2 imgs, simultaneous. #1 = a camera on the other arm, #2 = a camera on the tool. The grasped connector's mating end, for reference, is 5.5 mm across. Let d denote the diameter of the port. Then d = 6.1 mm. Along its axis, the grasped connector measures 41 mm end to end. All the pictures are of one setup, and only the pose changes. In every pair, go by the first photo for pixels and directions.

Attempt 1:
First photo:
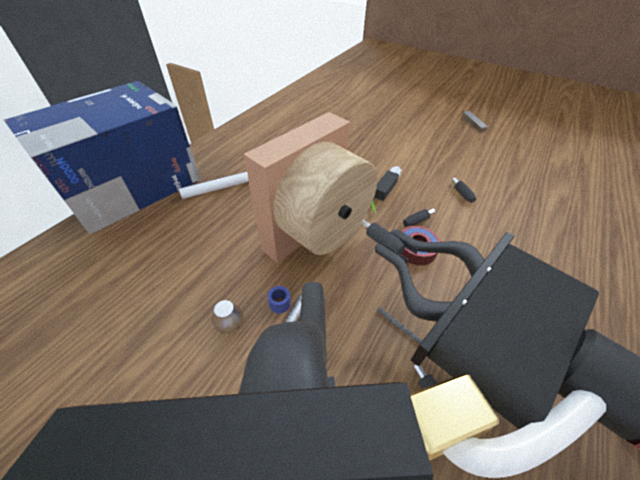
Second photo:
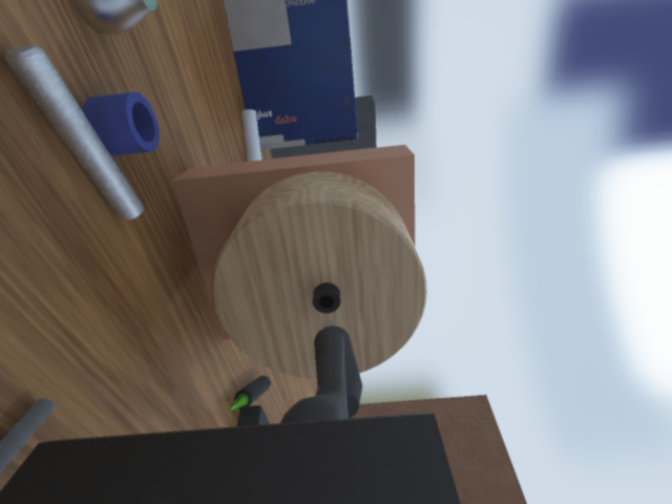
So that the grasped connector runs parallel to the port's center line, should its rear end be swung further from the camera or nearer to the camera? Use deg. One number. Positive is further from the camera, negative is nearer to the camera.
11
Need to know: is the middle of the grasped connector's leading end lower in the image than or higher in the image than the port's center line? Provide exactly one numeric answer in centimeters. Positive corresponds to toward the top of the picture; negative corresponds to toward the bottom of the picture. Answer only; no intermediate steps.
0.06
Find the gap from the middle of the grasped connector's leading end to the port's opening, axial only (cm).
1.54

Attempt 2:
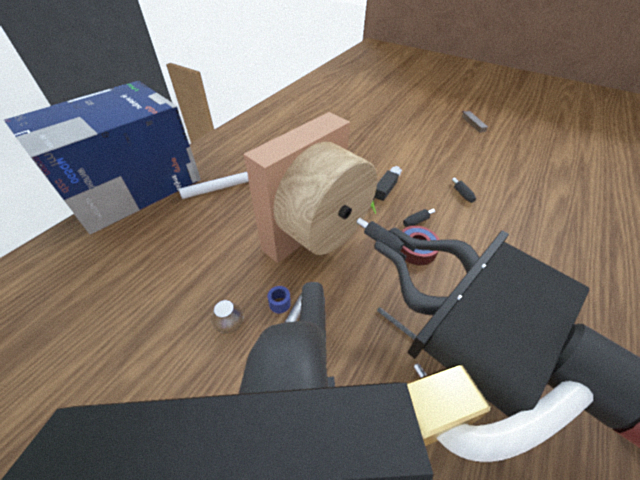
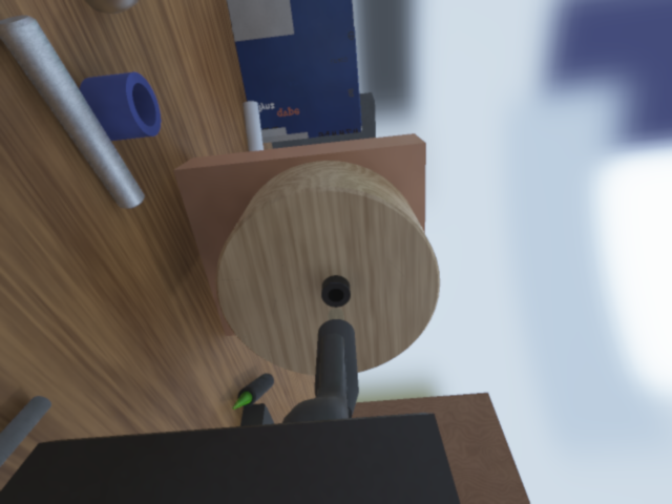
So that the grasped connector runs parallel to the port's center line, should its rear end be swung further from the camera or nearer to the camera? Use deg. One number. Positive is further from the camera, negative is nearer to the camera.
0
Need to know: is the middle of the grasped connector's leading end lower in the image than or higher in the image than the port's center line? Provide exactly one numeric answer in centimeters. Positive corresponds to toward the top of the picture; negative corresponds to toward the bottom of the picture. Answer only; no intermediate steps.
0.00
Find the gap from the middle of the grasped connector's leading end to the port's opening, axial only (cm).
1.10
